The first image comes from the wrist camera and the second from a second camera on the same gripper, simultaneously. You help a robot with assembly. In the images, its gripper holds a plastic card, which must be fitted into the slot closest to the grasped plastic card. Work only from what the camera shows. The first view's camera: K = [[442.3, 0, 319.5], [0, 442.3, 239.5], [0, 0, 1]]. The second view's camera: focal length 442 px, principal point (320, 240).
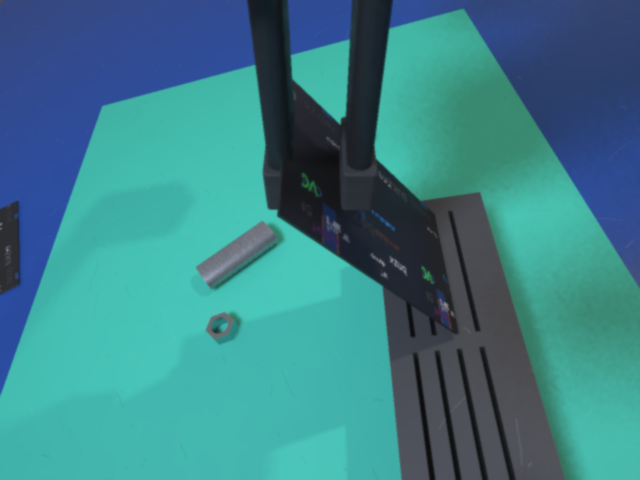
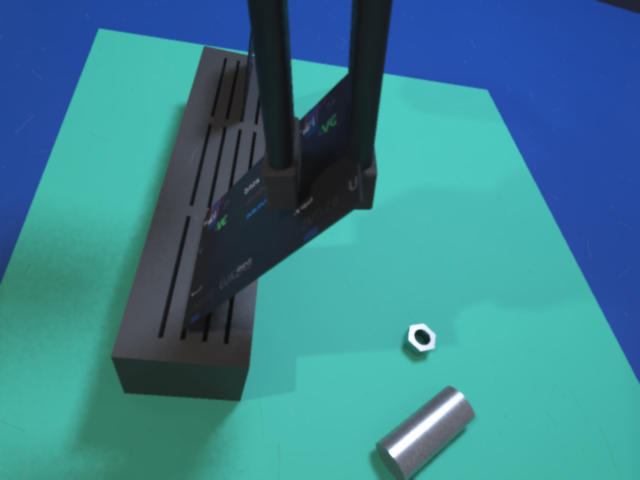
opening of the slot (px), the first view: (442, 267)
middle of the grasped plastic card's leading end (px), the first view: (443, 268)
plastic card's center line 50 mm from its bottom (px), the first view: (365, 203)
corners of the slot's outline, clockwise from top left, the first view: (430, 214), (434, 214), (458, 331), (453, 332)
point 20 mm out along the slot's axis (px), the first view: (442, 237)
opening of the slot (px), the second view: (195, 273)
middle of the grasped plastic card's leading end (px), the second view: (196, 265)
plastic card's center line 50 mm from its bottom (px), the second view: (275, 197)
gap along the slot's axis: 2.5 mm
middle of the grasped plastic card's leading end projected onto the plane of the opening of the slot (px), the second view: (196, 269)
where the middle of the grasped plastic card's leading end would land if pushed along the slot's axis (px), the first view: (443, 271)
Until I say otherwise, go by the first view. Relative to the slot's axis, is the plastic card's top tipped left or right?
left
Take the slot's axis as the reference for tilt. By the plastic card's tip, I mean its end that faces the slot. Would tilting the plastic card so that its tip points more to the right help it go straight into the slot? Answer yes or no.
no
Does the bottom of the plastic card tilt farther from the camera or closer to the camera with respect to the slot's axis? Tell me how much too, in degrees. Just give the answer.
farther, 5°
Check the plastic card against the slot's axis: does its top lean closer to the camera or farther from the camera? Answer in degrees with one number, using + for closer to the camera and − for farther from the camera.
5
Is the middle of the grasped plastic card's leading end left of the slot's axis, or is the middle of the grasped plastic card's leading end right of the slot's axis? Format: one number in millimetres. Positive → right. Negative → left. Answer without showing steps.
0.3
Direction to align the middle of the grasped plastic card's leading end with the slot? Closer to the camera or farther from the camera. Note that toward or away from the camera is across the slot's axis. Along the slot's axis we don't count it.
farther
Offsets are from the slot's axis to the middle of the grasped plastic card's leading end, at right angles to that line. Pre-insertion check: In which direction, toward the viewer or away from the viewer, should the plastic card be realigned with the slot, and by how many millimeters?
Away from the viewer, 1.9 mm
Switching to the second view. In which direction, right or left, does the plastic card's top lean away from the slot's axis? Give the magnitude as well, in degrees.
right, 28°
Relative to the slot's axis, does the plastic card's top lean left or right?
right
